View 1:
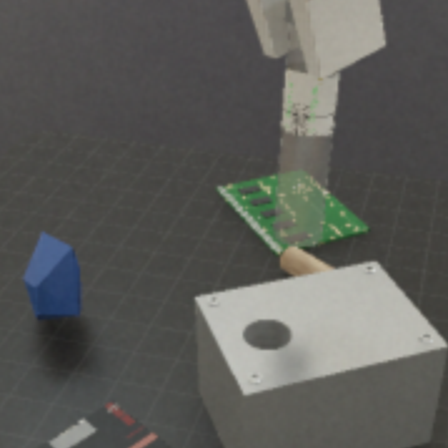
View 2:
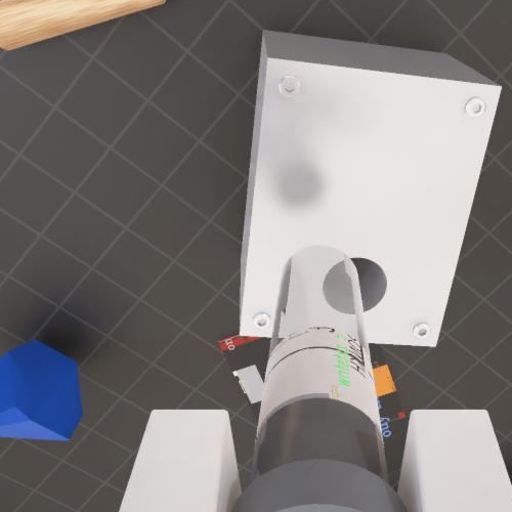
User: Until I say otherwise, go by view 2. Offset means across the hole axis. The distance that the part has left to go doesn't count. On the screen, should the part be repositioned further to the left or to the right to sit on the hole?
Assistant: It should be repositioned further to the right.
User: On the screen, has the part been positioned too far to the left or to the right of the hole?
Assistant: It has been positioned too far to the left.
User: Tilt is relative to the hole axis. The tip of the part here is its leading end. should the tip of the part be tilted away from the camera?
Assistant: no
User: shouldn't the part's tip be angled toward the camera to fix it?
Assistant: yes
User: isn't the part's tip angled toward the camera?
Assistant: no
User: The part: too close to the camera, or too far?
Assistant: Too close
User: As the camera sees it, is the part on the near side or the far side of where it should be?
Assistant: the near side
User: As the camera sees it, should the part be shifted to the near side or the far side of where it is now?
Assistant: the far side
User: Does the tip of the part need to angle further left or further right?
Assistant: Further left
